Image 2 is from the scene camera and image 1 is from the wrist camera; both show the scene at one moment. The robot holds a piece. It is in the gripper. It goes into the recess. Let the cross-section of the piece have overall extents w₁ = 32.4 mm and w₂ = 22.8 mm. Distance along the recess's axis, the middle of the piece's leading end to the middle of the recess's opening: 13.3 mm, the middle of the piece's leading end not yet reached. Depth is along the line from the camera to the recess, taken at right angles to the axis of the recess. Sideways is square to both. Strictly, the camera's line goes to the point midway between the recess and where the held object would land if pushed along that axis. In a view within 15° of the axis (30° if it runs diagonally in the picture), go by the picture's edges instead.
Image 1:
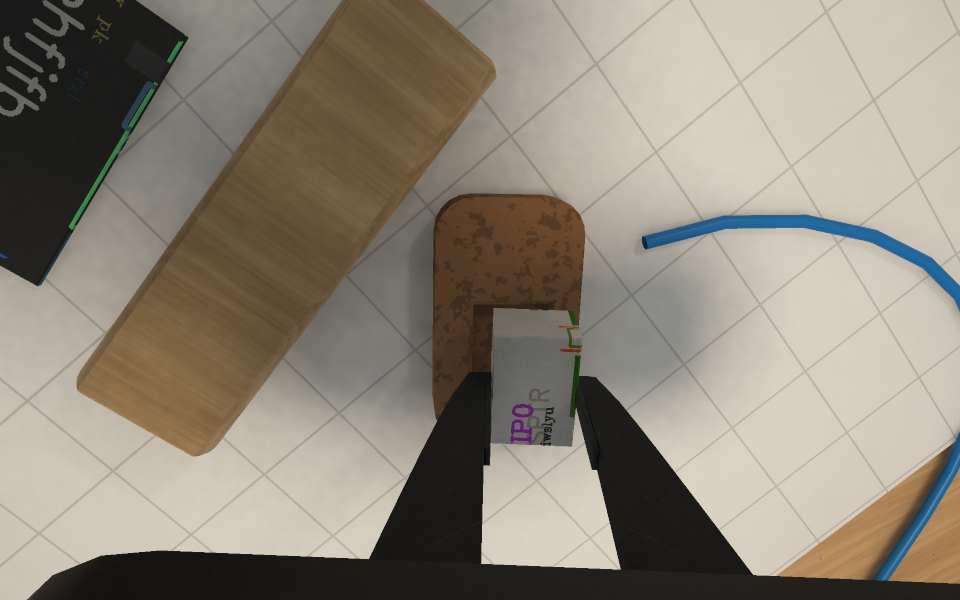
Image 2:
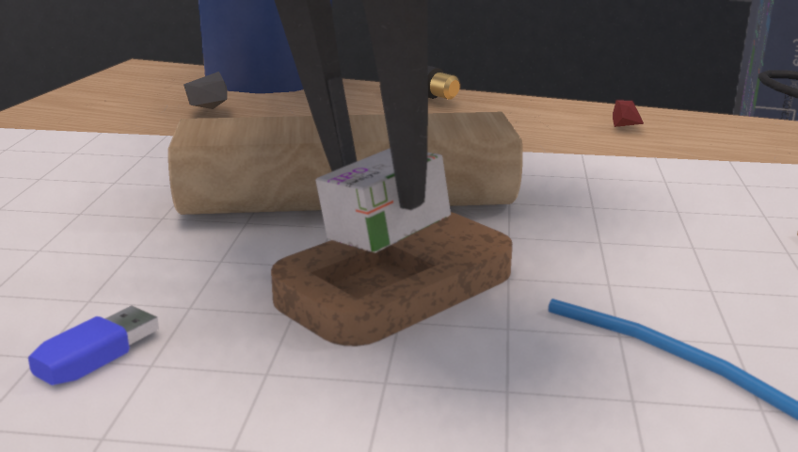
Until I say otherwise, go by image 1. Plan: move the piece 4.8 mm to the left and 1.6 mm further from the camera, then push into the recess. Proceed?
No. Swing the piece's back end 10° to the right, pivoting on its leading end. Then make that move, and guide it straight in.
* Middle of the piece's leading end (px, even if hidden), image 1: (529, 359)
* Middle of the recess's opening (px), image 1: (510, 356)
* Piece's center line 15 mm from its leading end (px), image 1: (532, 383)
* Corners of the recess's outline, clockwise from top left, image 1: (474, 305), (549, 305), (544, 404), (471, 406)
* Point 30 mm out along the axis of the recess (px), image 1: (529, 395)
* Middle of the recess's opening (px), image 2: (373, 265)
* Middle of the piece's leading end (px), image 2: (389, 227)
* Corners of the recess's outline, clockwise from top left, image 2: (309, 268), (387, 238), (437, 262), (358, 295)
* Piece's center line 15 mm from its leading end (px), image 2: (381, 183)
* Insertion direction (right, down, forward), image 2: [-0.01, 0.91, 0.41]
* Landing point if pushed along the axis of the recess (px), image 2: (389, 265)
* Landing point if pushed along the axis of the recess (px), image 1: (521, 345)
